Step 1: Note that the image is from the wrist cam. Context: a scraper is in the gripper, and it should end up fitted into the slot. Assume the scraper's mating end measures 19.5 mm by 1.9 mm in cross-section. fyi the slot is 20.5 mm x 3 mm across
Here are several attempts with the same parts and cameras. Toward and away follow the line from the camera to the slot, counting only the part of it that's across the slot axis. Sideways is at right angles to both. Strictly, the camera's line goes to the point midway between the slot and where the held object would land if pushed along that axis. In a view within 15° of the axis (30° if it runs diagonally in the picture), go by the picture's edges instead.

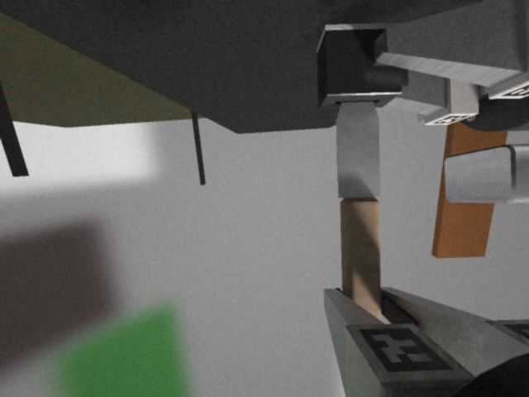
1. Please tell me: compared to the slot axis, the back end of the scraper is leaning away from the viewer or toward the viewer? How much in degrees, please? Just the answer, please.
0°

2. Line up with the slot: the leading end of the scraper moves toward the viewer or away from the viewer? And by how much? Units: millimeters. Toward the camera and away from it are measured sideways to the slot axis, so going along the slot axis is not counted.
0.0 mm

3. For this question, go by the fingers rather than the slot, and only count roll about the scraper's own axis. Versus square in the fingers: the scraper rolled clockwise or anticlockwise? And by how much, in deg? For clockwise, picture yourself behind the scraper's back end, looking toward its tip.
0°
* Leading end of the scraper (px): [357, 102]

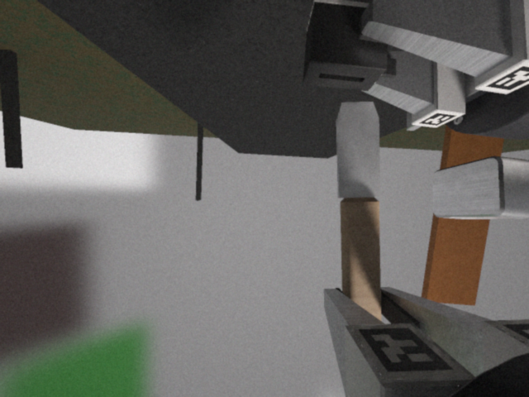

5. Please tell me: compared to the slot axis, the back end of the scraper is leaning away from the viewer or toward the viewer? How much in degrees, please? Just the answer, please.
Away, 9°

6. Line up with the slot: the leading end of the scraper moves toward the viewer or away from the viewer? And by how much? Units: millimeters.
Toward, 7.2 mm

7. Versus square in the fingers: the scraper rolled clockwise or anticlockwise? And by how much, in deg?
0°
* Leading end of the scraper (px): [357, 102]

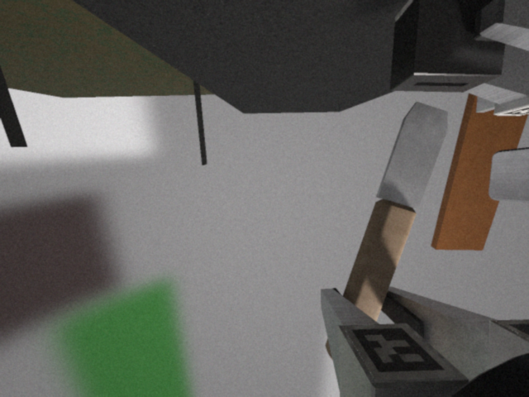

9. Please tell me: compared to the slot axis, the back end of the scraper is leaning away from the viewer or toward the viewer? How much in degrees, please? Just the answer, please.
Toward, 10°

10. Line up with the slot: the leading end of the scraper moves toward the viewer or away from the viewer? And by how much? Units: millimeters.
Toward, 6.9 mm

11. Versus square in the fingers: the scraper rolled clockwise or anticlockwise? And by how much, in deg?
0°
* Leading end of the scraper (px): [431, 106]

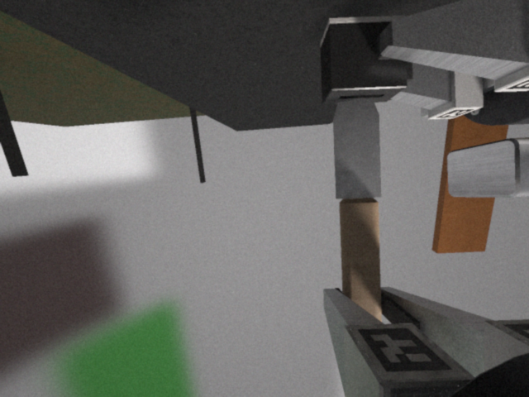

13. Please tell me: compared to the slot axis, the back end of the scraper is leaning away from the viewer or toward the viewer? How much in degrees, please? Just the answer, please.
Away, 1°

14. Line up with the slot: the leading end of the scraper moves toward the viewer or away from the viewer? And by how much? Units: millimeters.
Away, 3.7 mm

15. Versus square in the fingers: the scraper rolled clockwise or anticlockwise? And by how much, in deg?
Anticlockwise, 14°
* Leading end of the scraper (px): [354, 100]

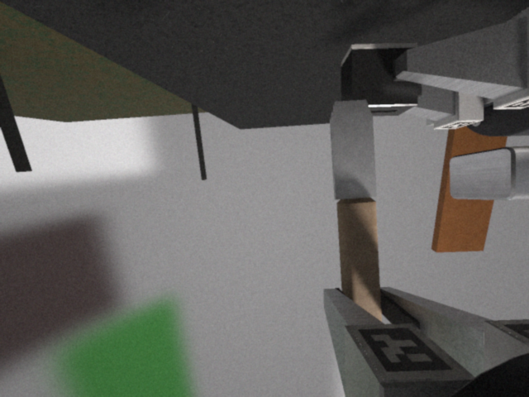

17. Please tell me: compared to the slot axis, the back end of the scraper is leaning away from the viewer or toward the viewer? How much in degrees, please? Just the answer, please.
Away, 1°

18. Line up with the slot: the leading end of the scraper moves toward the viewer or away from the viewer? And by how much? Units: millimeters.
Away, 23.0 mm

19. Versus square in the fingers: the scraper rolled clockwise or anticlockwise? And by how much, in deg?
Clockwise, 2°
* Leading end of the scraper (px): [350, 101]
